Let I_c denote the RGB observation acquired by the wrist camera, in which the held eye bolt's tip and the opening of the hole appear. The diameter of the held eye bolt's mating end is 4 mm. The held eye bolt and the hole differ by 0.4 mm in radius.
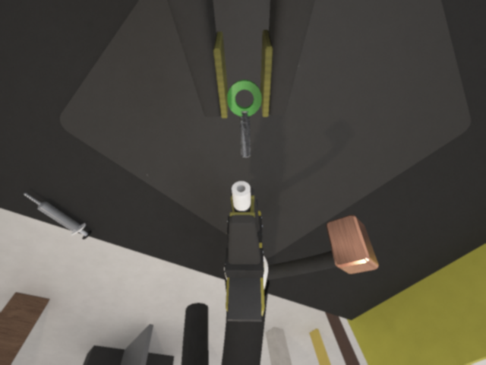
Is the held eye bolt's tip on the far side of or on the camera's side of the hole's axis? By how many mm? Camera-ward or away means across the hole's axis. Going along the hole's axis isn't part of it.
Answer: 2.3 mm to the camera's side

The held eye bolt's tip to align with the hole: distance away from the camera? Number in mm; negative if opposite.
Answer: 2.3

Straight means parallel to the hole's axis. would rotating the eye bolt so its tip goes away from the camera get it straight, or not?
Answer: yes

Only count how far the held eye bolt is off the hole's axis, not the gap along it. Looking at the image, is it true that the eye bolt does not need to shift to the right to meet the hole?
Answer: Yes

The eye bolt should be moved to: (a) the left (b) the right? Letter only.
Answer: a
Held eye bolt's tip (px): (245, 155)
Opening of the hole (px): (241, 188)
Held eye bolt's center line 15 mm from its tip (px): (245, 121)
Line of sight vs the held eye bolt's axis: 62°
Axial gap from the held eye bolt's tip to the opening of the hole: 26.4 mm
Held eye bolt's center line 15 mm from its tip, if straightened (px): (245, 126)
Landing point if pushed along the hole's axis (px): (246, 191)
